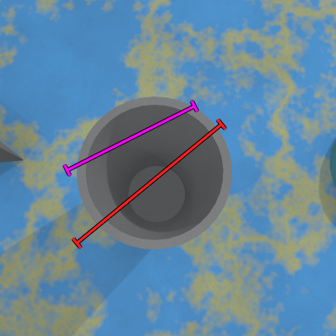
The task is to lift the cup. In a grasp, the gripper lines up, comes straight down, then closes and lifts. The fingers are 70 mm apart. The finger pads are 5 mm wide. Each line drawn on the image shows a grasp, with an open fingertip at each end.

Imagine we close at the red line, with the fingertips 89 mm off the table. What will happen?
The fingers miss it, and close on air.
